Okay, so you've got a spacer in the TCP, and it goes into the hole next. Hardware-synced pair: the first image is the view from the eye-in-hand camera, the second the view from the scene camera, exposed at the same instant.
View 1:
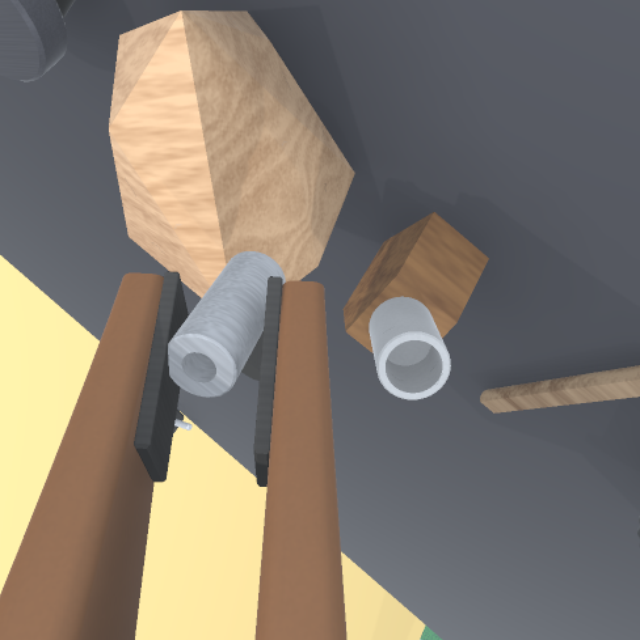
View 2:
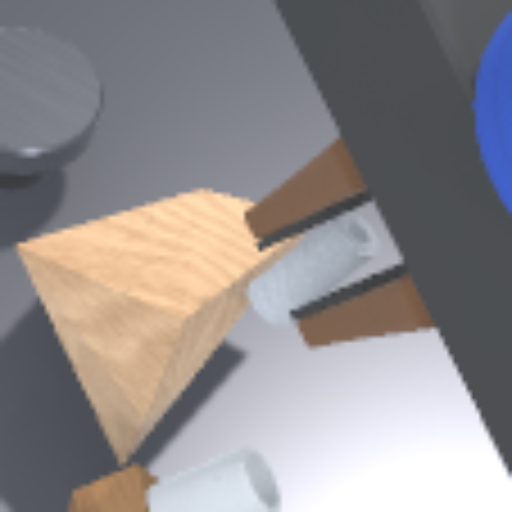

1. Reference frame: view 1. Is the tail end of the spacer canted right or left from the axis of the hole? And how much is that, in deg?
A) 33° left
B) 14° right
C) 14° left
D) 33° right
C
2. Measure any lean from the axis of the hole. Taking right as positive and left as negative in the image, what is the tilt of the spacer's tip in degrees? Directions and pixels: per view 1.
14°
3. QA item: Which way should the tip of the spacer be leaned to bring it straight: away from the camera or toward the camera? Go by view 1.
The tip should be leaned 11° away from the camera.
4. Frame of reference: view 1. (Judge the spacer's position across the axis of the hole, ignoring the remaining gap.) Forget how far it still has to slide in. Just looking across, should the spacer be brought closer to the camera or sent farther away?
farther away
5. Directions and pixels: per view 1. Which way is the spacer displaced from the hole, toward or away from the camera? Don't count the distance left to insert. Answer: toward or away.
toward
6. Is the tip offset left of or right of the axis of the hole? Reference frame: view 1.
left
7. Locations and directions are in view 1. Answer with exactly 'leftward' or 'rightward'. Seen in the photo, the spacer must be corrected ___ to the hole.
rightward
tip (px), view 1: [255, 279]
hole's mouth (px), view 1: [414, 366]
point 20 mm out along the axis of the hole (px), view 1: [428, 412]
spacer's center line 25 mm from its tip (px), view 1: [206, 356]
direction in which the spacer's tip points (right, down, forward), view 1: [0.23, -0.45, 0.87]
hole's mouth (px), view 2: [262, 479]
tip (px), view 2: [268, 303]
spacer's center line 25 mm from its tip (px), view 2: [348, 240]
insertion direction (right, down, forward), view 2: [-0.75, 0.42, 0.52]
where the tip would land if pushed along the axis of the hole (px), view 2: [224, 323]
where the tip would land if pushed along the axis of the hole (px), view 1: [259, 263]
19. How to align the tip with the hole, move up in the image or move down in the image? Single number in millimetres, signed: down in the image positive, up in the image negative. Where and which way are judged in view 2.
34.0
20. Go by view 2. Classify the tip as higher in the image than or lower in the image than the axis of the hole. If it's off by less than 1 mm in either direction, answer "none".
higher
